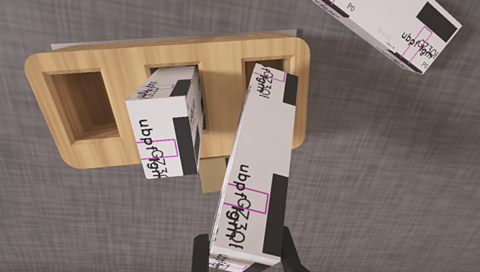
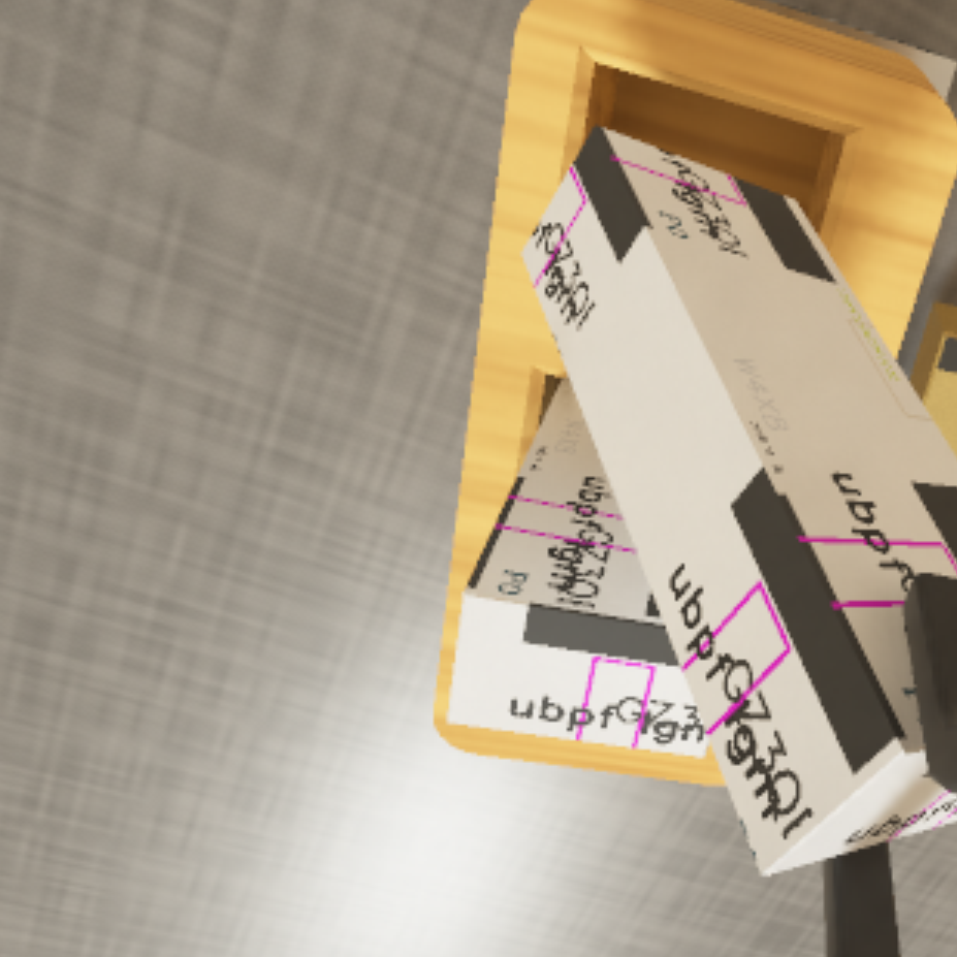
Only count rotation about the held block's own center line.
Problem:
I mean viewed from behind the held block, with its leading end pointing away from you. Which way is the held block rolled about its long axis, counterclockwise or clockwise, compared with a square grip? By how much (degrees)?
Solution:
Clockwise, 13 deg

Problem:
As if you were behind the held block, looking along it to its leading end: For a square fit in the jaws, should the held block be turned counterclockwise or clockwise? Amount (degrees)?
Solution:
Counterclockwise, 13 deg

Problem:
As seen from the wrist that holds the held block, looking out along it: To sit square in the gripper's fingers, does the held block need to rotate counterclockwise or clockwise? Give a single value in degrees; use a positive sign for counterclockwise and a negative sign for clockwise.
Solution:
13
